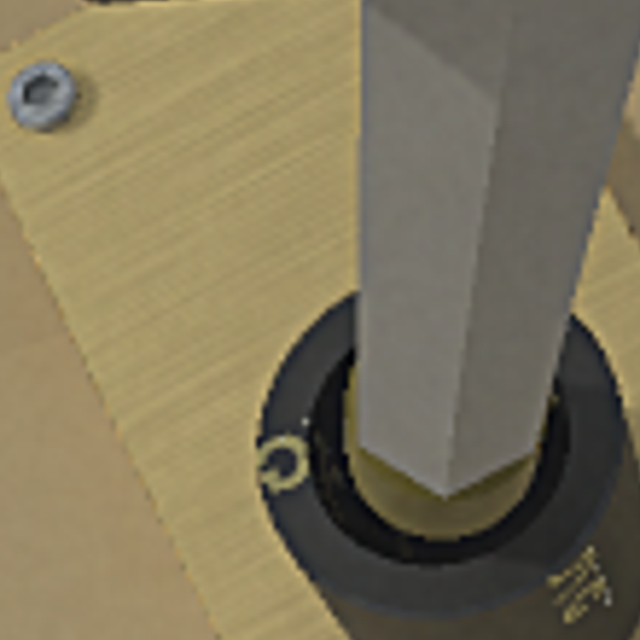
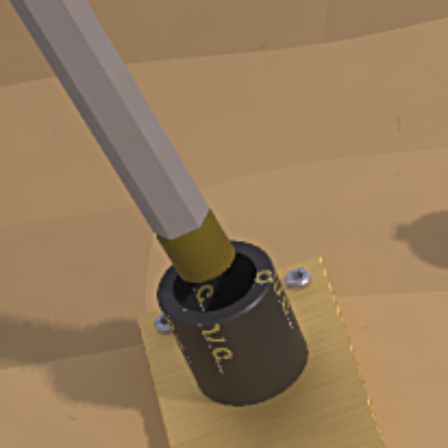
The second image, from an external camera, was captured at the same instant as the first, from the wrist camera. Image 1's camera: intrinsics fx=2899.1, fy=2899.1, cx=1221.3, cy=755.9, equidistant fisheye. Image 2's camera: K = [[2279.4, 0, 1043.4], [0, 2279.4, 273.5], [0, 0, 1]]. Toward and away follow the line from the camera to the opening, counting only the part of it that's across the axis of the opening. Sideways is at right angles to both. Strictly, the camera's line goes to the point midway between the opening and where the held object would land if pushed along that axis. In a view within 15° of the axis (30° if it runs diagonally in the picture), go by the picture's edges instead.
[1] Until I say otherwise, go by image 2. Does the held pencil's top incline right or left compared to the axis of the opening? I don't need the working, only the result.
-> left

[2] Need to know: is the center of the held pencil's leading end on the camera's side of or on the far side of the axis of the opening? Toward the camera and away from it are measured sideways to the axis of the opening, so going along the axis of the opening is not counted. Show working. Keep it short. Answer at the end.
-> Image 2: bottom at (209, 266), opening at (214, 281)
Image 1: bottom at (442, 447), opening at (437, 436)
Let g be the gap along the axis, d the offset away from image 2's camera, and s the offset to the right in image 2
s ≈ 0.3 mm
In image 2 it looks 2.8 mm out along the axis: 0.73 g + 0.68 d = 2.8
In image 1 it looks -0.7 mm out along the axis: 0.36 g - 0.92 d - 0.14 s = -0.7
Solving: g = 2.3 mm, d = 1.6 mm
So: far side

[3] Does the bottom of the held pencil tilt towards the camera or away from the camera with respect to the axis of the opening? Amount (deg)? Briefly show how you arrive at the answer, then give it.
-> Bottom at (209, 266)
50 mm back along its center line: (80, 53)
If it were straight, that would be at (119, 68)
The difference has a component of 32.2 px away from the camera
At about 3.61 px/mm, that's 32.2 / 3.61 = 8.9 mm
Its top leans asin(8.9 / 50) = 10° that way, so its bottom points towards the camera
So: towards, 10°

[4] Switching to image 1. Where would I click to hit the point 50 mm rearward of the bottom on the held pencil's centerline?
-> (478, 159)

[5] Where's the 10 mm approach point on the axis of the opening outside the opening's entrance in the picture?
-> (410, 376)

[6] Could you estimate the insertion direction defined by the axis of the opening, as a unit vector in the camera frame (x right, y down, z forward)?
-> [-0.11, 0.22, 0.97]

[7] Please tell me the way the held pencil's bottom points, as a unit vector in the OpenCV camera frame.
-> [-0.29, 0.13, 0.95]

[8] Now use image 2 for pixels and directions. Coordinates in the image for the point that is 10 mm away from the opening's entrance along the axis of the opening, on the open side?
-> (198, 244)

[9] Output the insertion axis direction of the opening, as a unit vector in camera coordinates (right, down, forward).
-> [0.04, 0.68, 0.74]

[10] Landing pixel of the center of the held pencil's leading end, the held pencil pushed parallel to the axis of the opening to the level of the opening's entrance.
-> (213, 275)

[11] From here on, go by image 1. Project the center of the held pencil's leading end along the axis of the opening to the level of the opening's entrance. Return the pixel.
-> (448, 461)
